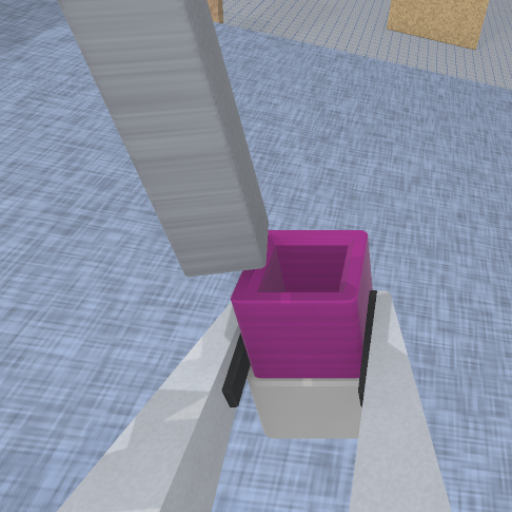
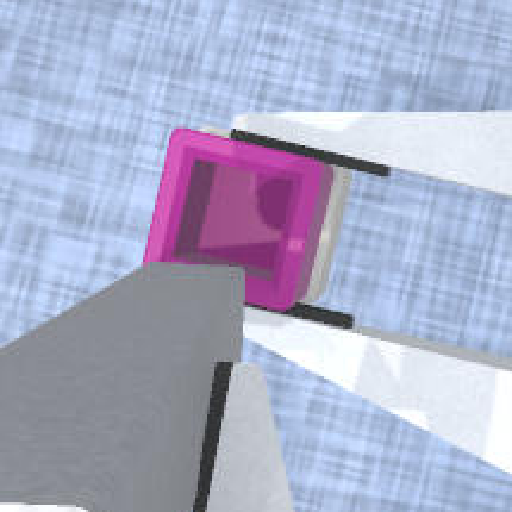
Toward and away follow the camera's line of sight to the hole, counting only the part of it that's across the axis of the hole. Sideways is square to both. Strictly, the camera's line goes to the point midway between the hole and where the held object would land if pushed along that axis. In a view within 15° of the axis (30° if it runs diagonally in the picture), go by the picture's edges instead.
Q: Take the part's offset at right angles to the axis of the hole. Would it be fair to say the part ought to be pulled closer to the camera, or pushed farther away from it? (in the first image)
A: pulled
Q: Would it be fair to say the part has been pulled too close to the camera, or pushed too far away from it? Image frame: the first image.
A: pushed
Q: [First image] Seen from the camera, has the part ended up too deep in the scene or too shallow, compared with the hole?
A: Too deep
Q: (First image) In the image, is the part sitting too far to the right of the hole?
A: No
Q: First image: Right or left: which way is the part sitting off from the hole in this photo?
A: left
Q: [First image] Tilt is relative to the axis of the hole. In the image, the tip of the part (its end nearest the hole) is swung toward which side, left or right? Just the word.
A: right
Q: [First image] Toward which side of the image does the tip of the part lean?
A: Right
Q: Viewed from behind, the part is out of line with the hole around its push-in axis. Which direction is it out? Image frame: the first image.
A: Counterclockwise
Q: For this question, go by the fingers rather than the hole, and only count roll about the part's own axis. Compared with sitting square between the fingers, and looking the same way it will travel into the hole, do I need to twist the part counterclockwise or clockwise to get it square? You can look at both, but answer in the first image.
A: counterclockwise
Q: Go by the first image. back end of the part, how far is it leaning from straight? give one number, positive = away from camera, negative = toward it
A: -6°
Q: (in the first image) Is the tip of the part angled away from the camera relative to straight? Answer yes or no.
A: yes
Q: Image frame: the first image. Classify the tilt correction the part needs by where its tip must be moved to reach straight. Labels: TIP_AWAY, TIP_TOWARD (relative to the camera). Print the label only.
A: TIP_TOWARD
